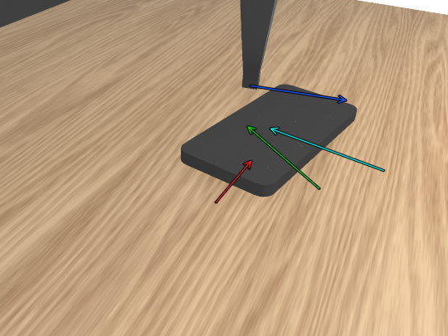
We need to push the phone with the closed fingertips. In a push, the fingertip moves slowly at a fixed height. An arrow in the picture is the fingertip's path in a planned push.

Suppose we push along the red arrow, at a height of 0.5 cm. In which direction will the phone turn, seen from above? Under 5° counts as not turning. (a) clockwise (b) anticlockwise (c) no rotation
c
